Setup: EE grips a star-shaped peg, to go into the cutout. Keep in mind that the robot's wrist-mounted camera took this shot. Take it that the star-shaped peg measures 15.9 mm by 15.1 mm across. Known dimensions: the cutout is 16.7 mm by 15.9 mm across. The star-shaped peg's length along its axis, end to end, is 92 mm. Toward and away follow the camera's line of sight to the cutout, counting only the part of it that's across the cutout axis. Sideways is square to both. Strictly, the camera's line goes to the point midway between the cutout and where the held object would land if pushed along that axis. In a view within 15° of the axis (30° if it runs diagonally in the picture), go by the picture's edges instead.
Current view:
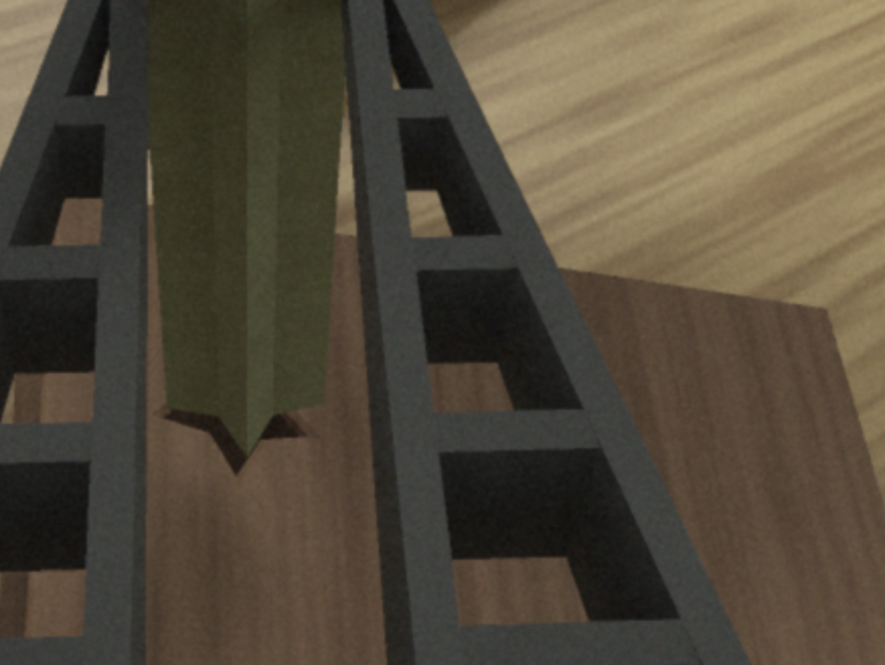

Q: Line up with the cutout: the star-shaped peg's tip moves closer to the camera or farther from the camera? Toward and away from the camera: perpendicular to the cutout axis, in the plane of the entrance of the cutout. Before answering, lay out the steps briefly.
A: Tip at [244, 388], cutout at [236, 402]
Gap along the axis ≈ 11.1 mm
Pushed straight in, it lands at [216, 443]
Its miss has a component of 45.6 px closer to the camera
Scale that way ≈ 7.76 px/mm
Offset = 45.6 / 7.76 = 5.9 mm
Final answer: farther
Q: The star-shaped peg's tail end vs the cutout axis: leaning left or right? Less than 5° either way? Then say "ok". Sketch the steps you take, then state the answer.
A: Tip at [244, 388]
50 mm back along its center line: [244, 73]
If it were straight, that would be at [406, 67]
The difference has a component of 140.9 px left
At about 12.2 px/mm, that's 140.9 / 12.2 = 11.5 mm
Its tail end leans asin(11.5 / 50) = 13° that way, so its tip points right
Final answer: left
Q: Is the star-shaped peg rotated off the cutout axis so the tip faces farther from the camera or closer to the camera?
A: farther
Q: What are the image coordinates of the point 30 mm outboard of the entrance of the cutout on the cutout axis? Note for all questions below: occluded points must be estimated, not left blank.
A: [318, 240]
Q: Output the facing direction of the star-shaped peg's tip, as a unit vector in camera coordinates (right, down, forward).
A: [-0.01, 0.65, 0.76]
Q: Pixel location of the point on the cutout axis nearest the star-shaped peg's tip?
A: [264, 346]
